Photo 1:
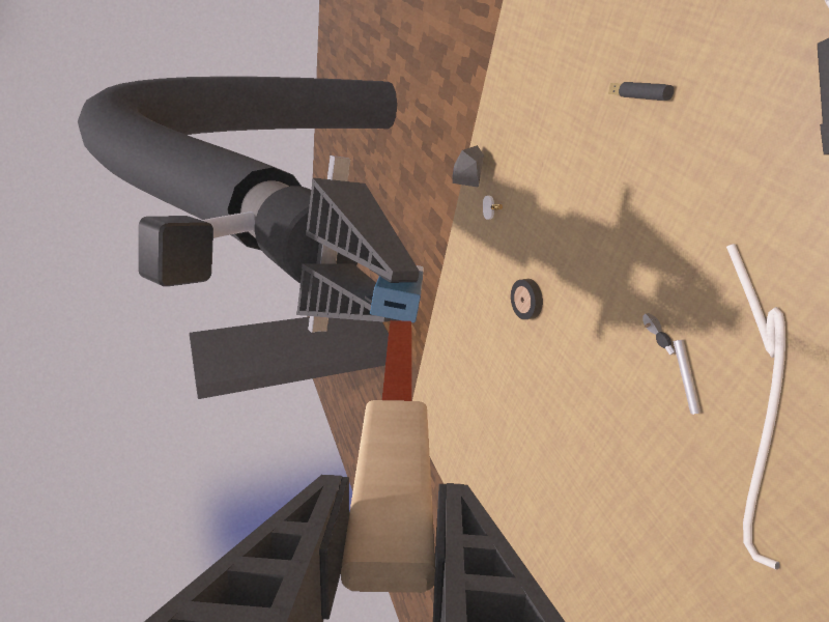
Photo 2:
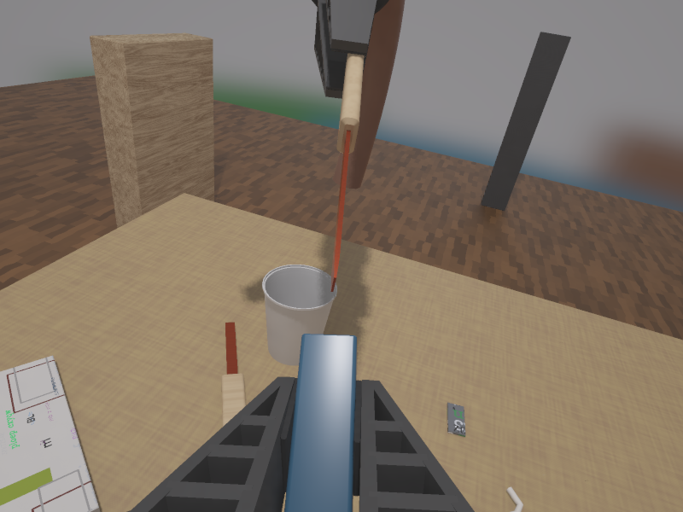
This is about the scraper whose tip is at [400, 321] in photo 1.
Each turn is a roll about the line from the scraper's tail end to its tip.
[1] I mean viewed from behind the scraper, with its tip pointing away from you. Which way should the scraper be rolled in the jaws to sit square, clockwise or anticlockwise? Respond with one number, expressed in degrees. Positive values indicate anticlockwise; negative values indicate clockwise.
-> 0
